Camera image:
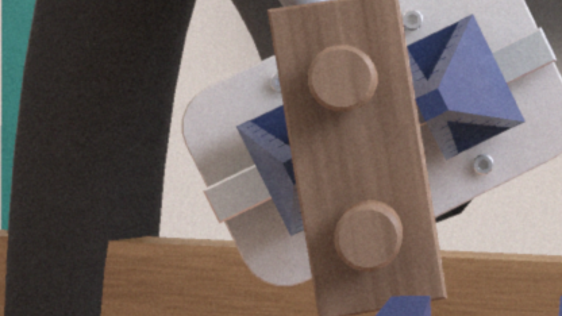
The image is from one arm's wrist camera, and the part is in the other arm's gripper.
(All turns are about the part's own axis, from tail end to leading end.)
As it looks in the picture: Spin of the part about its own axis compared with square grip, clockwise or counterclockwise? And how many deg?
Clockwise, 16.7°

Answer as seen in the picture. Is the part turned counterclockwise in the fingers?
No

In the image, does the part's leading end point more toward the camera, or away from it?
Toward
